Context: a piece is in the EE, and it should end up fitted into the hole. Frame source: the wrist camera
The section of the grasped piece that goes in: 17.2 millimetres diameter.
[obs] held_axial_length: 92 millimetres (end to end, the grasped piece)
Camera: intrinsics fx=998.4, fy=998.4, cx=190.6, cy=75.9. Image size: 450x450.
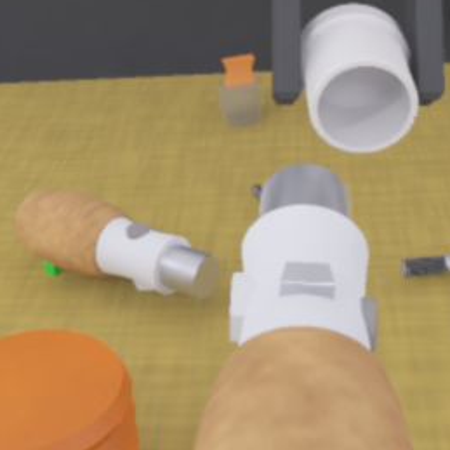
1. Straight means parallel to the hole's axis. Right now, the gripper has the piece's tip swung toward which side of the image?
Right
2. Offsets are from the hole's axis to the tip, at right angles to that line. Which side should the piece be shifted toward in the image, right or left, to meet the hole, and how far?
Right, 14 mm
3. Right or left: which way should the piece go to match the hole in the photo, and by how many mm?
Right, 14 mm
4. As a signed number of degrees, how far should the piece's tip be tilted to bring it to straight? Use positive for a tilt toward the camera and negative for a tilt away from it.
-5°
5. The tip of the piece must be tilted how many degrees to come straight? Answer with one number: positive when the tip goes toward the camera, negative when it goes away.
-5°
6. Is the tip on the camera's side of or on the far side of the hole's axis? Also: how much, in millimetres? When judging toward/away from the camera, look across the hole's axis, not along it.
Far side, 16 mm
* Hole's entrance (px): [363, 107]
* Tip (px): [304, 197]
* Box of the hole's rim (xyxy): [317, 66, 410, 147]
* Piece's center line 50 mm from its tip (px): [303, 402]
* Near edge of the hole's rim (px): [357, 66]
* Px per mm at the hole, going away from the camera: 4.6
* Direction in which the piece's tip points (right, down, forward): [0.10, -0.52, 0.85]
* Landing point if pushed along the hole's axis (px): [303, 189]
